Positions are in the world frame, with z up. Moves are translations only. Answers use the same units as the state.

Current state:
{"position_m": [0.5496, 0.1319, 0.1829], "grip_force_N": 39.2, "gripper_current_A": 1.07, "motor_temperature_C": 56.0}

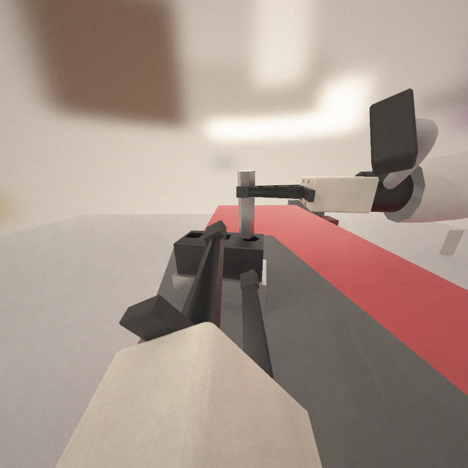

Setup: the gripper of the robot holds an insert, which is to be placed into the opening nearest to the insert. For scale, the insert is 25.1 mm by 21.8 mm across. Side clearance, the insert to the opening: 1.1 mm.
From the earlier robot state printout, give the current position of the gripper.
[0.5496, 0.1319, 0.1829]
